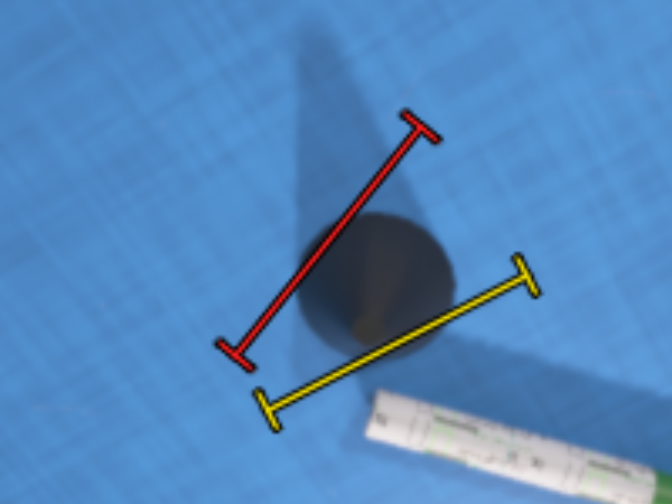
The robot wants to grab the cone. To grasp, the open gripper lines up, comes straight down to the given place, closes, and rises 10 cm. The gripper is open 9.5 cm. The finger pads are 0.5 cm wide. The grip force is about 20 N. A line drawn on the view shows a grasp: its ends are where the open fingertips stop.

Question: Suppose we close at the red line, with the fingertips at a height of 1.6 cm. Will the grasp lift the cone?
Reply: No.
